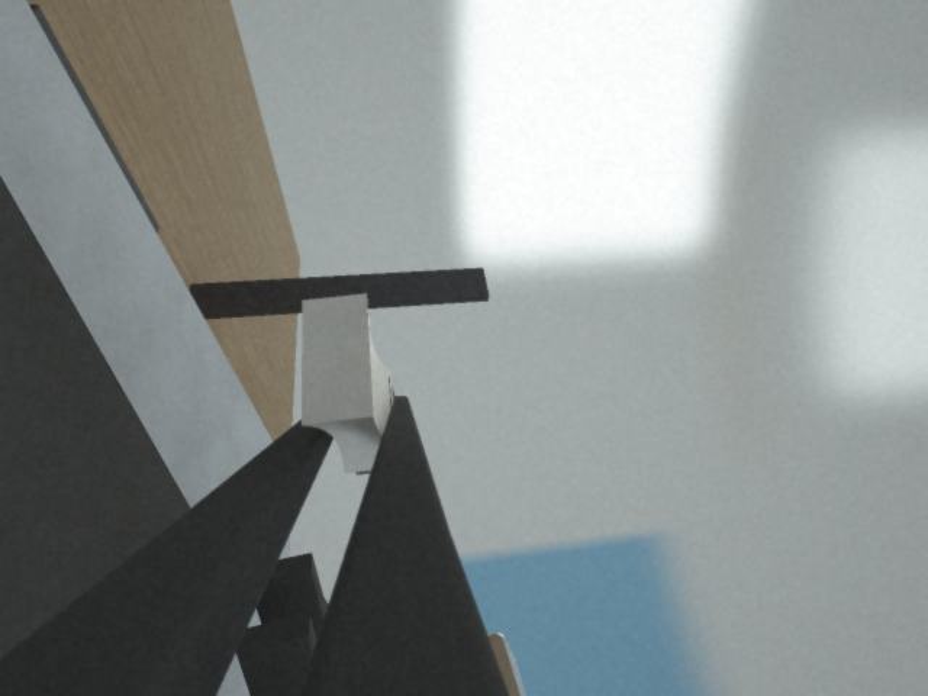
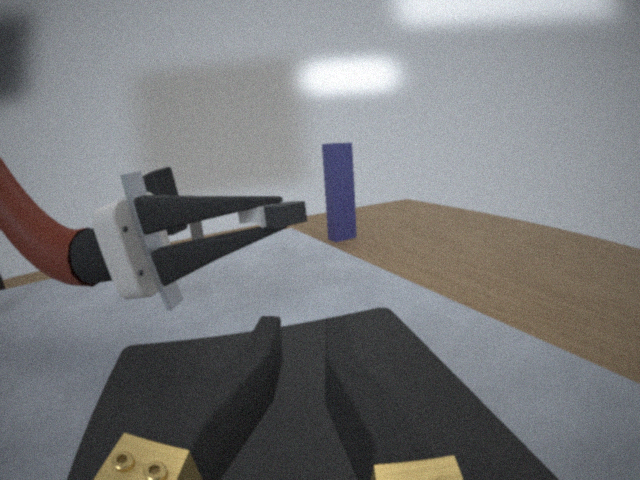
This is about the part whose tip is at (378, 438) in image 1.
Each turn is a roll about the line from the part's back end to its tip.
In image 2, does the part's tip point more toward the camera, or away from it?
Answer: Toward

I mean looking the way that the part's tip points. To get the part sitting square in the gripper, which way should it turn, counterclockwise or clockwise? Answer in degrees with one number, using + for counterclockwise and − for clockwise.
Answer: -7

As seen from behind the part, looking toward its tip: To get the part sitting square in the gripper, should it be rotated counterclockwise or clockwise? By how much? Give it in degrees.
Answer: 7 degrees clockwise

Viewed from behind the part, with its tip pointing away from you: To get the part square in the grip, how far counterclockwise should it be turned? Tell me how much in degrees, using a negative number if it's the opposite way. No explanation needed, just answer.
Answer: -7

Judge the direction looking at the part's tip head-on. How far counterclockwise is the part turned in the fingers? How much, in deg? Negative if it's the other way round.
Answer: -7
